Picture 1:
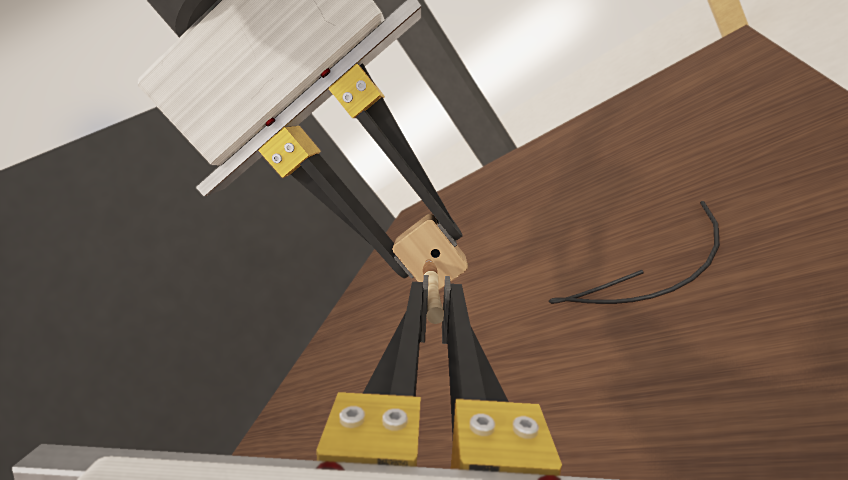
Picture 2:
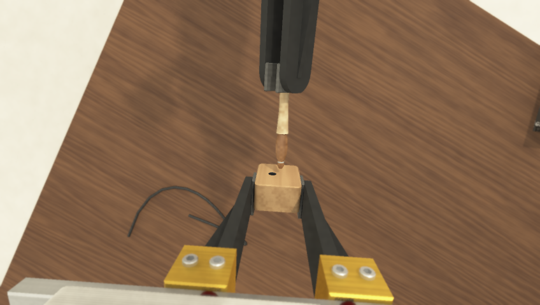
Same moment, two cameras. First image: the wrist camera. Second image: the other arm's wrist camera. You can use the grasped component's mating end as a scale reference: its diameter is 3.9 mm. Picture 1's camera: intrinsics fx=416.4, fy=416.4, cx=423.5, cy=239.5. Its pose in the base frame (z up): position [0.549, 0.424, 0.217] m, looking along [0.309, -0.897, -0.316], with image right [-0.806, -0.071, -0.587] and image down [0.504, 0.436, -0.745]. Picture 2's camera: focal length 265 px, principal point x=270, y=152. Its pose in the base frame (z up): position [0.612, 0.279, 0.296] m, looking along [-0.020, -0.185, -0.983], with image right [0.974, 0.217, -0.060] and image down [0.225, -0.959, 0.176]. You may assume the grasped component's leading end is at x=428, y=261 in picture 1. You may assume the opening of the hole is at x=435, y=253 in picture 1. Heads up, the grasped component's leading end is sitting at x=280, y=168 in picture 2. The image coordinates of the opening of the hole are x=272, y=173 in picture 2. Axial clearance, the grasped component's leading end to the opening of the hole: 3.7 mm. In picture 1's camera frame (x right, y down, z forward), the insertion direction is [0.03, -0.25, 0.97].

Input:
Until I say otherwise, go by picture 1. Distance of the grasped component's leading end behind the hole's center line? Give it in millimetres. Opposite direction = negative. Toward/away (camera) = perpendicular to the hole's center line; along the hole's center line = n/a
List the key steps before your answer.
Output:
Picture 1: tip at x=428, y=261, hole at x=435, y=253
Picture 2: tip at x=280, y=168, hole at x=272, y=173
Let g be the gap along the axis, d the offset away from picture 1's camera, and s the offset to the right in picture 1
s ≈ -3.3 mm
In picture 1 it looks 4.1 mm out along the axis: 0.28 g + 0.96 d + 0.03 s = 4.1
In picture 2 it looks 3.6 mm out along the axis: 0.92 g + 0.3 d + 0.24 s = 3.6
Solving: g = 3.7 mm, d = 3.3 mm
=> 3.3
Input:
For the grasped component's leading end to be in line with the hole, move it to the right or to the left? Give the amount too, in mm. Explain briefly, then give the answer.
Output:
Tip at x=428, y=261, hole at x=435, y=253
Gap along the axis ≈ 3.7 mm
Pushed straight in, it lands at x=428, y=259
Its miss has a component of 6.5 px to the left
Scale that way ≈ 1.97 px/mm
Offset = 6.5 / 1.97 = 3.3 mm
=> right, 3.3 mm
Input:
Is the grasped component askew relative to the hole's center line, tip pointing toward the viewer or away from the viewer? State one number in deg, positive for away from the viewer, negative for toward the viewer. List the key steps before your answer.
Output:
If it were straight, the grasped component would be seen about 18° from end-on
It's seen about 20° from end-on
Its rear end leans 20 - 18 = 2° away from the viewer, so its tip points toward the viewer
=> -2
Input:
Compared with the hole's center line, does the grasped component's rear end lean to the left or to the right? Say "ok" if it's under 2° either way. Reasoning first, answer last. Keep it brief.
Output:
Tip at x=428, y=261
50 mm back along its center line: x=434, y=306
If it were straight, that would be at x=426, y=300
The difference has a component of 8.3 px to the right
At about 2.6 px/mm, that's 8.3 / 2.6 = 3.2 mm
Its rear end leans asin(3.2 / 50) = 4° that way, so its tip points to the left
=> right
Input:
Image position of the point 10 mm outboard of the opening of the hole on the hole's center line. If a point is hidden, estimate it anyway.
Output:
x=435, y=259
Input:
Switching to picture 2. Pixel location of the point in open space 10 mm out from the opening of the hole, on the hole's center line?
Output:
x=273, y=158
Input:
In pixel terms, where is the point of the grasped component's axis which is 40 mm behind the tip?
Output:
x=284, y=100
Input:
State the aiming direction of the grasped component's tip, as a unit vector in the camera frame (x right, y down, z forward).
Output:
[-0.04, 0.97, 0.24]
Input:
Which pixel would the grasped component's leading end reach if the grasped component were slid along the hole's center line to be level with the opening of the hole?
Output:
x=280, y=174
